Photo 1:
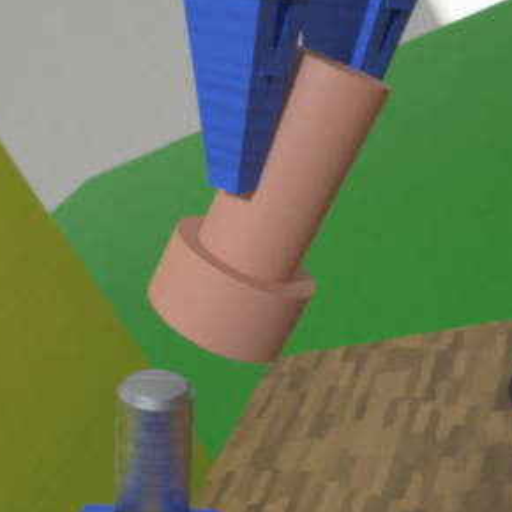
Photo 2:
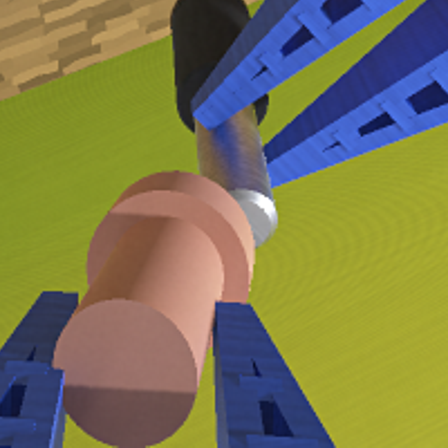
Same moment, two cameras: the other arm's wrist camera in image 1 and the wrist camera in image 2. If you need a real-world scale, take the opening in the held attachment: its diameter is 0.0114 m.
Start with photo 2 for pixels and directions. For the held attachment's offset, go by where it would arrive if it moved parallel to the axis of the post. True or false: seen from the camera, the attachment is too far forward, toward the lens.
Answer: True
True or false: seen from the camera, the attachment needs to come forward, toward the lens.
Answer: False
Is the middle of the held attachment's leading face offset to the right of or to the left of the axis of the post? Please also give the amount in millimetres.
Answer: Left, 9.4 mm
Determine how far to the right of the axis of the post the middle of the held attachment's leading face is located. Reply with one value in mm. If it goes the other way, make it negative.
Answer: -9.4
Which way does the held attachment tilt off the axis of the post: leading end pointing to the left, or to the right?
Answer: Right
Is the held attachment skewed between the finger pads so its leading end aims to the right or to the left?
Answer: Right
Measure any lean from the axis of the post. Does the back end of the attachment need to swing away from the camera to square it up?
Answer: Yes
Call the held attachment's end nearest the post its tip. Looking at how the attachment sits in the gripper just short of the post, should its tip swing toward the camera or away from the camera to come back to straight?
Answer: Its tip should swing 20.4° toward the camera.
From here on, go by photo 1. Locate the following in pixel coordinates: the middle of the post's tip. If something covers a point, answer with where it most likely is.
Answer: [156, 383]
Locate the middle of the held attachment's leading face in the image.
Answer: [214, 317]
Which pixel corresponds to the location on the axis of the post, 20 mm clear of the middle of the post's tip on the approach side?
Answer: [161, 248]
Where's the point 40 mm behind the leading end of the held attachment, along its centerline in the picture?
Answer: [338, 67]
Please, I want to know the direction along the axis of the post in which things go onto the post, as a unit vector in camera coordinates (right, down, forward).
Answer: [-0.03, 0.98, 0.21]
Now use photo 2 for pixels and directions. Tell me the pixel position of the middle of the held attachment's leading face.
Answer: [178, 246]
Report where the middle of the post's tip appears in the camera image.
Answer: [241, 225]
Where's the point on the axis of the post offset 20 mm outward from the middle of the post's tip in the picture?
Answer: [255, 321]
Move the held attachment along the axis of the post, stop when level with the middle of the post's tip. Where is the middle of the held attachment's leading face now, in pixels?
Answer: [176, 211]
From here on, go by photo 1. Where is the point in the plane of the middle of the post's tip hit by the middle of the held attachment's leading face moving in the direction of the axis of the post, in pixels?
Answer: [212, 368]
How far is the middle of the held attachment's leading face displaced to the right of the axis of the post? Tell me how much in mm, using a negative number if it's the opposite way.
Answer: 8.0
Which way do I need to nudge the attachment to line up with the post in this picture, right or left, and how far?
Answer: Left, 8.0 mm
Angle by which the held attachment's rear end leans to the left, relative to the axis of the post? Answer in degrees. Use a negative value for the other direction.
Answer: -21.1
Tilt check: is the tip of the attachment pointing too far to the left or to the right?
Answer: left
